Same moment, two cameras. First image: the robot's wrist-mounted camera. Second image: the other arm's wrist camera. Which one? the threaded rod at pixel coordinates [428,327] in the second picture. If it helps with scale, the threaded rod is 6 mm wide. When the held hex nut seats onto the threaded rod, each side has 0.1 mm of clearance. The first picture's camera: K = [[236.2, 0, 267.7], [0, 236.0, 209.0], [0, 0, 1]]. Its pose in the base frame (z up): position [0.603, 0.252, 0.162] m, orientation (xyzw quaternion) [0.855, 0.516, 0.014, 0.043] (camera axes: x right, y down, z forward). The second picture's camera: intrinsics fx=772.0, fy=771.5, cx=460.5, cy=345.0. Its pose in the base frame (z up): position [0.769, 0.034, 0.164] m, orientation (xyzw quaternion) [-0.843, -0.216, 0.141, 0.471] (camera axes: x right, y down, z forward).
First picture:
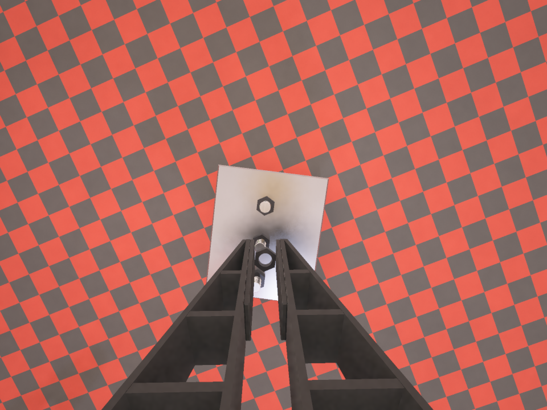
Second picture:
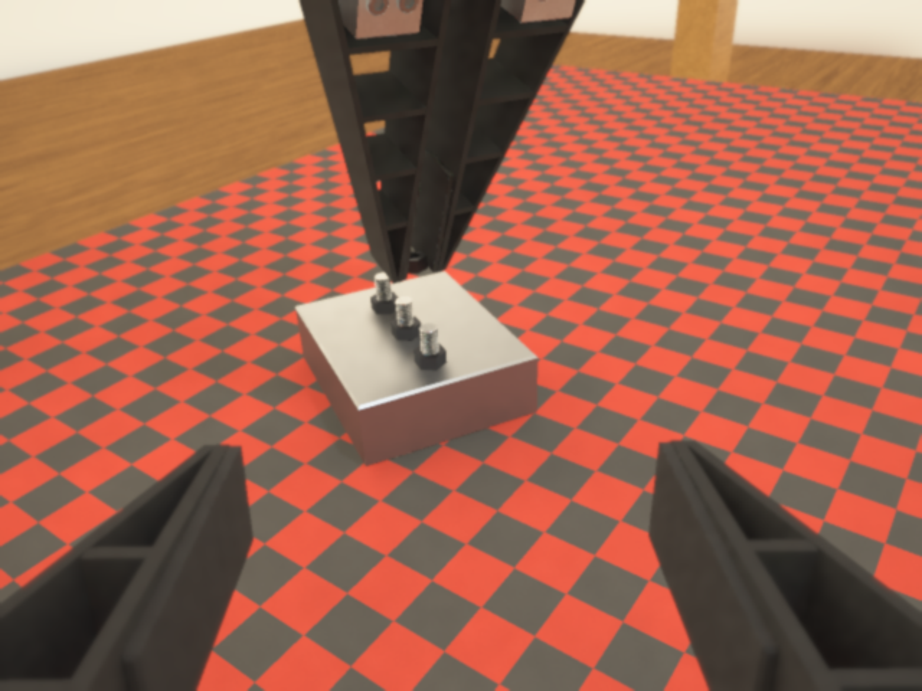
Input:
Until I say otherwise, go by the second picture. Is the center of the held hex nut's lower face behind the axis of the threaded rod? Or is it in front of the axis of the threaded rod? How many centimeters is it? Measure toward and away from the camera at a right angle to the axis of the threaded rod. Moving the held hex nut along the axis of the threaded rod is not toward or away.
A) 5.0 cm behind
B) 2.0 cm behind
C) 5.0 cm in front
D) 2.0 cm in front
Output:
B

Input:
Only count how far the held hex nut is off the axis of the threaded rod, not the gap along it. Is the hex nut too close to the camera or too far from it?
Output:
Too far
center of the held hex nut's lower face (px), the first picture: [265, 257]
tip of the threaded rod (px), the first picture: [255, 287]
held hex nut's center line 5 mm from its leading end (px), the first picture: [265, 260]
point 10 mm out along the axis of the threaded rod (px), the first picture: [253, 296]
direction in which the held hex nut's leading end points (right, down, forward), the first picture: [-0.01, -0.01, 1.00]
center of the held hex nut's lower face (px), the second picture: [412, 269]
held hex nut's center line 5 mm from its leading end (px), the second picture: [410, 256]
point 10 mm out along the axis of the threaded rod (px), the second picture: [426, 300]
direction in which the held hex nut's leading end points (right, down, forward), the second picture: [0.05, 0.89, 0.44]
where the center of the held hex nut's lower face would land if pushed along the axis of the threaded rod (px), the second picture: [414, 299]
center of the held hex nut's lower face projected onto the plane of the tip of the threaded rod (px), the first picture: [265, 251]
